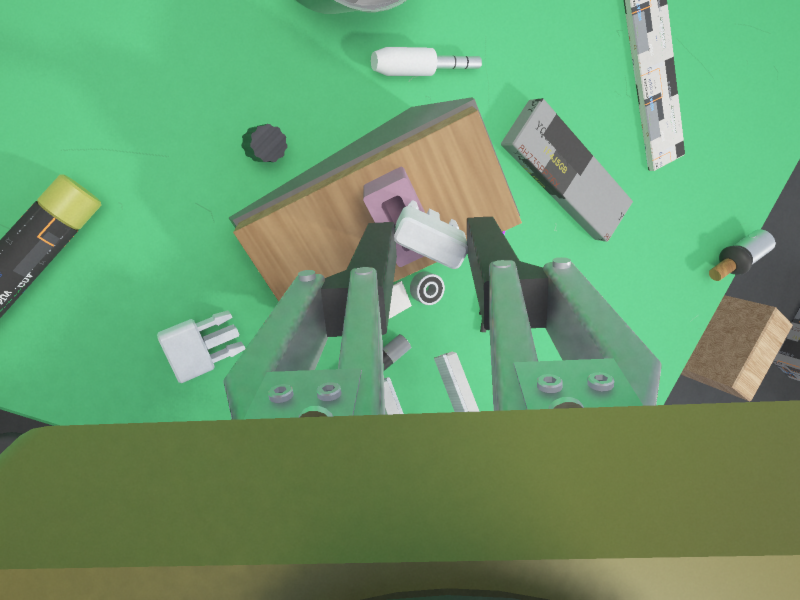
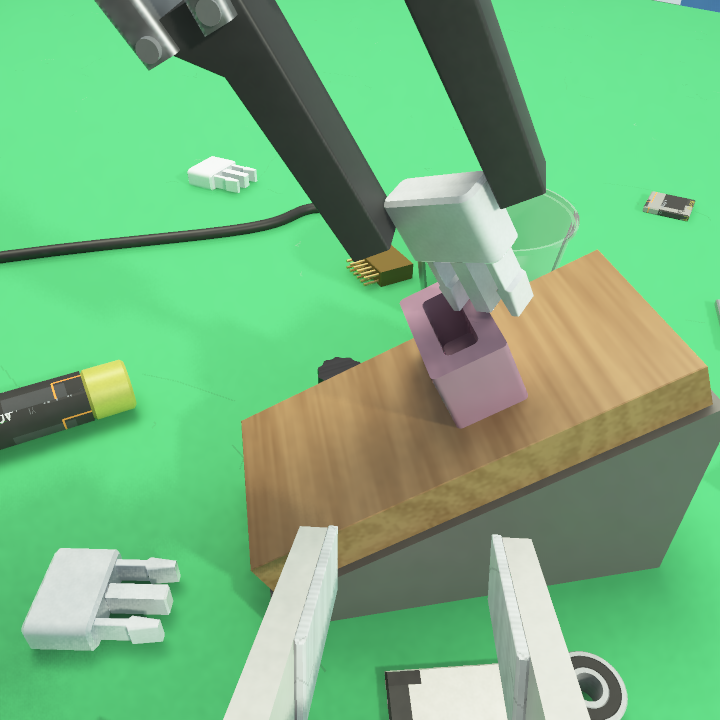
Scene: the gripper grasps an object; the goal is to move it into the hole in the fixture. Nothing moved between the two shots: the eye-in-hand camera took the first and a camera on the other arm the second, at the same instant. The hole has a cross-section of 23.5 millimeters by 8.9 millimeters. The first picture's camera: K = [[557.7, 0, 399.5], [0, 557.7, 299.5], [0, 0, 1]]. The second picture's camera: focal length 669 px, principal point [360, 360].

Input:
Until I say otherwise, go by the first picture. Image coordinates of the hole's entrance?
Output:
[402, 224]

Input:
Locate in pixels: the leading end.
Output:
[430, 218]

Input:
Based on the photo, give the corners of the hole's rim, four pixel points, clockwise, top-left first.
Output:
[379, 203], [399, 194], [424, 243], [404, 252]

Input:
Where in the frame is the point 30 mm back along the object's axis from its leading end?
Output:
[431, 241]

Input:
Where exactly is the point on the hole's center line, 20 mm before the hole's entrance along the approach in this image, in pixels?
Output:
[405, 241]

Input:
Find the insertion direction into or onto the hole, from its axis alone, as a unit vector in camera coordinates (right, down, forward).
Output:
[-0.06, -0.45, 0.89]

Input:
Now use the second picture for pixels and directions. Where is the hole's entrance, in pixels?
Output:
[448, 321]

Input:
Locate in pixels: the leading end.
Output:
[492, 303]

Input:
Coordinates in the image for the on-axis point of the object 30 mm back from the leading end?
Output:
[439, 201]

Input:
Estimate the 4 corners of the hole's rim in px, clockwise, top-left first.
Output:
[420, 303], [451, 288], [480, 341], [445, 357]

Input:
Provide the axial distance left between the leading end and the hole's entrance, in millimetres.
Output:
1.3 mm

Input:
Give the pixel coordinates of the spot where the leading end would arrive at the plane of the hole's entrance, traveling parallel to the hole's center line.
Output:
[493, 306]

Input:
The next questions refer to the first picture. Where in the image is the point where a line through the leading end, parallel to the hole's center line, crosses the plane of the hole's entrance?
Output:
[429, 217]

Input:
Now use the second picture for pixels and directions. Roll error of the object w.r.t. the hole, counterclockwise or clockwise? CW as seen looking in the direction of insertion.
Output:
counterclockwise

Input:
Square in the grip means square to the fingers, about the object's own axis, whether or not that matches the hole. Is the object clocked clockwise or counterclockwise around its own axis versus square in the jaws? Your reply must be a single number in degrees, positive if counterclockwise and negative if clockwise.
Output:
-29

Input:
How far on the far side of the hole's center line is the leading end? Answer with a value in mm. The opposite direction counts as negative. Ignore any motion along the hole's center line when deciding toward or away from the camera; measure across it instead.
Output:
-1.9

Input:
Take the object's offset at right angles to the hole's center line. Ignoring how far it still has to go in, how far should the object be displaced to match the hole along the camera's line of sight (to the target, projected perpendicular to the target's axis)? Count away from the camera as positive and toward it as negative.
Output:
+1.9 mm

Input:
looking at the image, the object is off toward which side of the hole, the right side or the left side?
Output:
the right side

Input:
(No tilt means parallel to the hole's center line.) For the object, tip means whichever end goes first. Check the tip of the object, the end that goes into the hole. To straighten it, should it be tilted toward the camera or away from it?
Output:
Away from it

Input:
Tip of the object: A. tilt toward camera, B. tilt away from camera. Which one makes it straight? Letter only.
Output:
B

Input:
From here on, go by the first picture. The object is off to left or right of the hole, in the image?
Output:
Right

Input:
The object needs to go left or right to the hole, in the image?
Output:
Left
